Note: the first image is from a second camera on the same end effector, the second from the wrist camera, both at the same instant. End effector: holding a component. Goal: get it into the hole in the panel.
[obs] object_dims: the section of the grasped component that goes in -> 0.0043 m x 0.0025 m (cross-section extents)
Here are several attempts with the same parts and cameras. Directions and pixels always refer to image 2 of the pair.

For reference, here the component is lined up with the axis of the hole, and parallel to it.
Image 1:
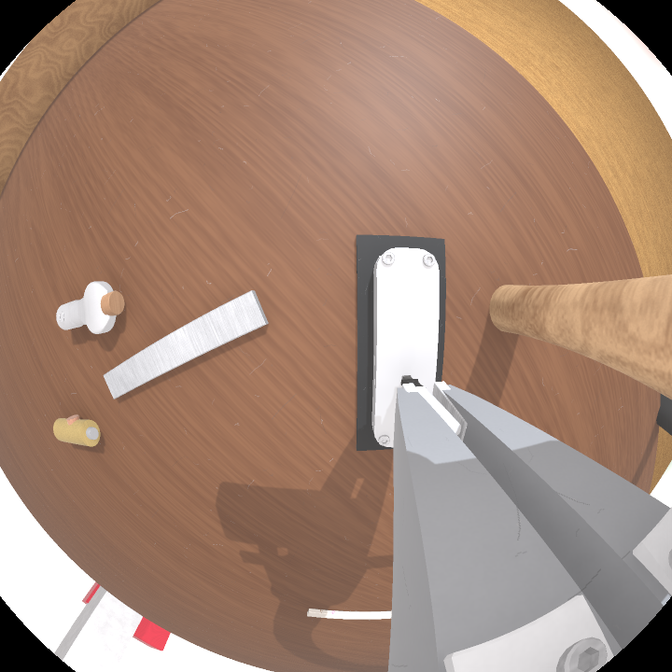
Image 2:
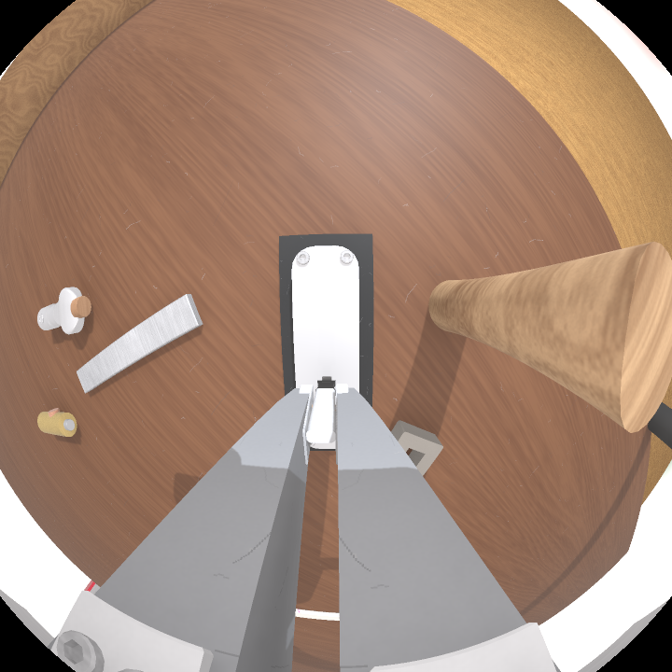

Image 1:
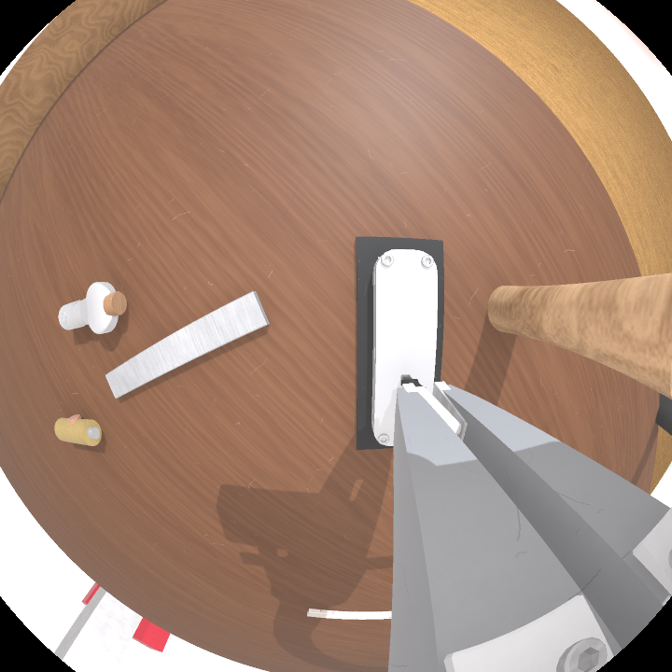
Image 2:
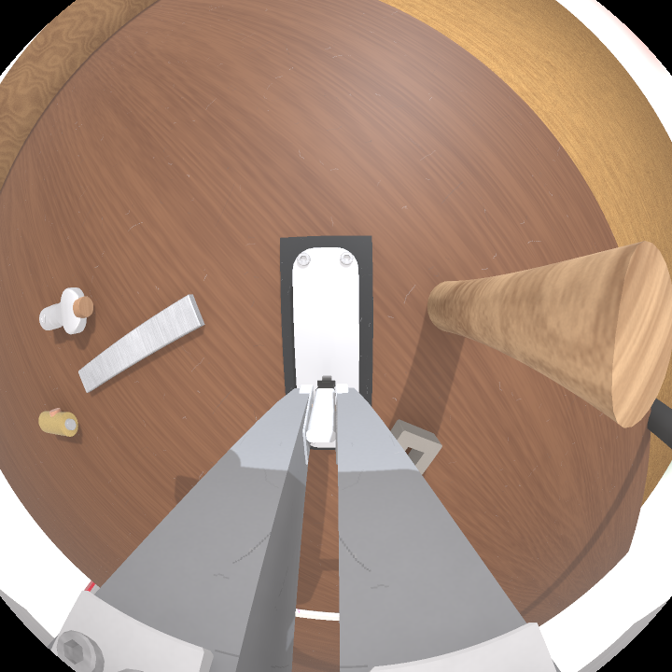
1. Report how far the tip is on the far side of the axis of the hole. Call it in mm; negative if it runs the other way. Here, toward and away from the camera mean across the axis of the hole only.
-0.2
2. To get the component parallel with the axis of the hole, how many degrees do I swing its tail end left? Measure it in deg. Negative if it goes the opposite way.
0

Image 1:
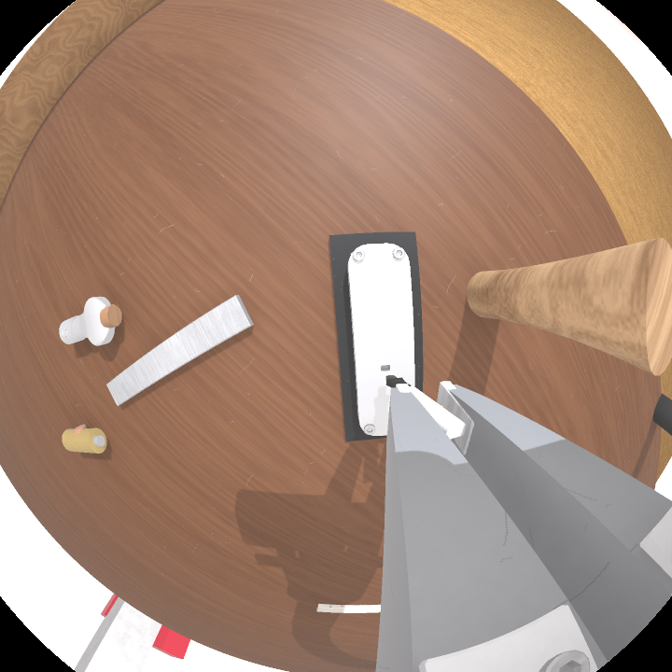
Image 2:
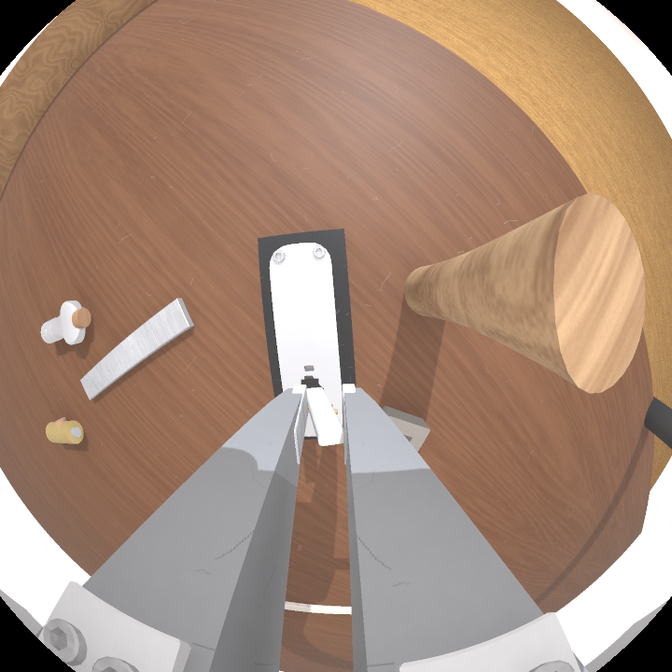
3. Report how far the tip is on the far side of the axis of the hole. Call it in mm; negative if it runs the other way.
2.0
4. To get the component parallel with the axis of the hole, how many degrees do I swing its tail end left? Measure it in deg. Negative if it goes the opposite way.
13
